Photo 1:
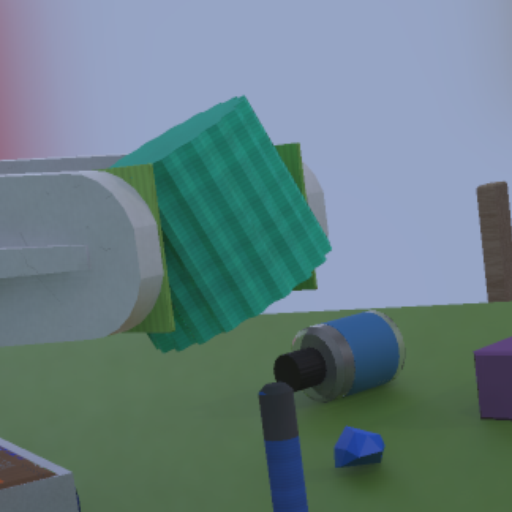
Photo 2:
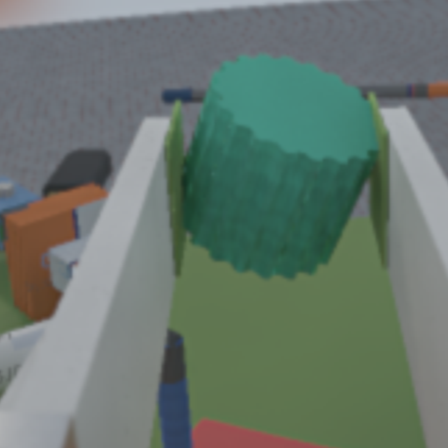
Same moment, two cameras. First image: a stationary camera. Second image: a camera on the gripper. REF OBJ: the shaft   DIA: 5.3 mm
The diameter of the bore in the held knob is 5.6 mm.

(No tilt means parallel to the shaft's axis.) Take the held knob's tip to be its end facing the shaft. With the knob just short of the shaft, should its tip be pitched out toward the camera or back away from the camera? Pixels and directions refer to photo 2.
Out toward the camera
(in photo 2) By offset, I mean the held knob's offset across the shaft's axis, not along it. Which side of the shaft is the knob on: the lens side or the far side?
the far side
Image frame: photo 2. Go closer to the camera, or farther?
Closer.
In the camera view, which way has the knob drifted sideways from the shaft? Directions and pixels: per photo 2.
To the right
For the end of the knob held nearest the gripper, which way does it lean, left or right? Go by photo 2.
right
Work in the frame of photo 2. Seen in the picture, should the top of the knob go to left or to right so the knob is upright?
left
